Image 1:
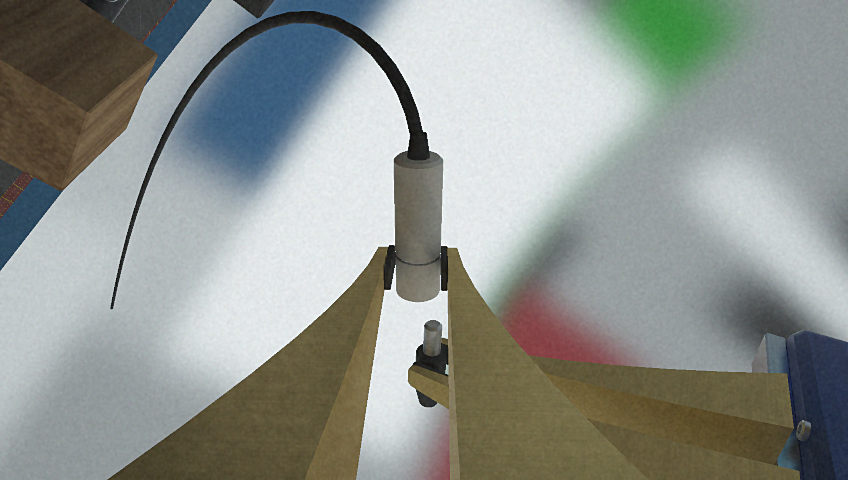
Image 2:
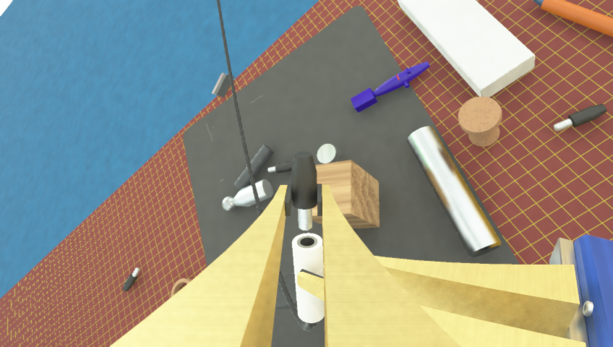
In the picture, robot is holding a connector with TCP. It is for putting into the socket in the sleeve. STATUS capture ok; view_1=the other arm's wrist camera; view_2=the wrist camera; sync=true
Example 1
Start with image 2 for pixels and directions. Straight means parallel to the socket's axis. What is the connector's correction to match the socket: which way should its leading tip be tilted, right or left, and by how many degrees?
Right, 2 degrees
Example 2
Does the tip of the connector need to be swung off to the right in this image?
Yes.
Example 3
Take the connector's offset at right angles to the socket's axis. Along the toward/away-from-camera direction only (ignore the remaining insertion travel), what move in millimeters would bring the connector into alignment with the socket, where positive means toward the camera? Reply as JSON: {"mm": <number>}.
{"mm": -5.3}
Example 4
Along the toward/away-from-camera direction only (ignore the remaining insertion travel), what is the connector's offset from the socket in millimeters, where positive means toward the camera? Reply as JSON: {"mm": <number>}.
{"mm": 5.3}
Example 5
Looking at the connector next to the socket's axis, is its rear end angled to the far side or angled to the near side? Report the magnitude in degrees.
1 deg to the far side
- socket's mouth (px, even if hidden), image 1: (417, 289)
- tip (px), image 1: (433, 323)
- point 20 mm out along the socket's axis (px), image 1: (417, 342)
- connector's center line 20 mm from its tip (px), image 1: (430, 374)
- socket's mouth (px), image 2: (307, 241)
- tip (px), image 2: (305, 228)
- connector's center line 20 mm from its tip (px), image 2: (304, 182)
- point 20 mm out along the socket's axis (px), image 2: (304, 200)
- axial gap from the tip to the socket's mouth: 10.4 mm
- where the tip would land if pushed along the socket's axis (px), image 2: (306, 249)
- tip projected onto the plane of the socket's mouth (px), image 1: (434, 294)
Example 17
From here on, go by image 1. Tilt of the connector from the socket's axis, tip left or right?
right
